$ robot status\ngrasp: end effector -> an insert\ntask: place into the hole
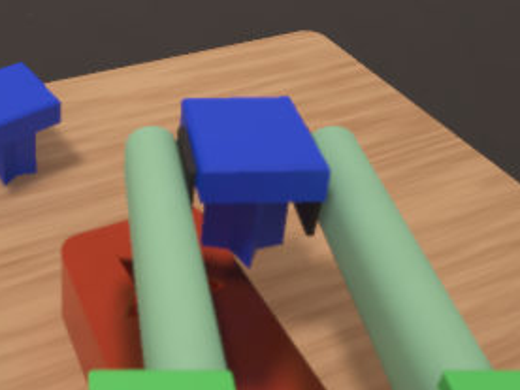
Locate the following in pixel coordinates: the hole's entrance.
(167, 284)
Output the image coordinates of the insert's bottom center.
(238, 234)
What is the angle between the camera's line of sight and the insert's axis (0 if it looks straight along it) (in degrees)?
46 degrees
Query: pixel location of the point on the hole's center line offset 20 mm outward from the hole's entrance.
(173, 228)
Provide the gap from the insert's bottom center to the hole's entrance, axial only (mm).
9 mm
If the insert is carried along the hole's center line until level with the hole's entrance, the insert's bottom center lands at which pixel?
(234, 258)
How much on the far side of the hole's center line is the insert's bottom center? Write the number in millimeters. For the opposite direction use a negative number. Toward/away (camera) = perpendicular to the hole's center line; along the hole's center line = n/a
13
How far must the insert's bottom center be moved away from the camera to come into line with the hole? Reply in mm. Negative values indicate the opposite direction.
-13
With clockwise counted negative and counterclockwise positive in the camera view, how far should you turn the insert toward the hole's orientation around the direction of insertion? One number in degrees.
+20°
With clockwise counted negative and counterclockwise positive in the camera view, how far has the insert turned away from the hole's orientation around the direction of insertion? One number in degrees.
-20°
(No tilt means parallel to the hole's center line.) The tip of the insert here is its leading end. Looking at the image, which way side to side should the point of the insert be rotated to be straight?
Left
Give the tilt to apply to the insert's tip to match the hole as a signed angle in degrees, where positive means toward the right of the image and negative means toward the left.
-2°
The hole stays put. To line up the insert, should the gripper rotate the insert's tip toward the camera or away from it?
Rotate the tip 3° away from the camera.
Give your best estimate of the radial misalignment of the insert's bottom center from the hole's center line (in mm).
20 mm
